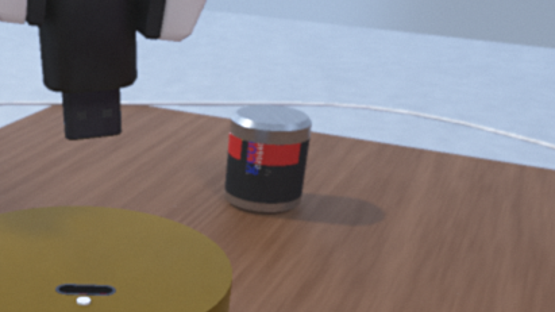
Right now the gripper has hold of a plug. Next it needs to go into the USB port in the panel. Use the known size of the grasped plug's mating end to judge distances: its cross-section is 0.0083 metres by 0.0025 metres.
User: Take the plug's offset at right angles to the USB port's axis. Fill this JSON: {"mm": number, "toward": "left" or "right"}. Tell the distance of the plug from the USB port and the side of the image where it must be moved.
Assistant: {"mm": 1.4, "toward": "left"}

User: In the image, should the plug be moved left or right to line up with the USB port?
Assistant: Left

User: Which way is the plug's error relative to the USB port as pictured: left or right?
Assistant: Right

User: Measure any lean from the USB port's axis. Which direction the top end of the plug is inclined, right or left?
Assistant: It is inclined to the left.

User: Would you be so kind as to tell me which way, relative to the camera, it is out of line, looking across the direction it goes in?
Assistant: Away from the camera
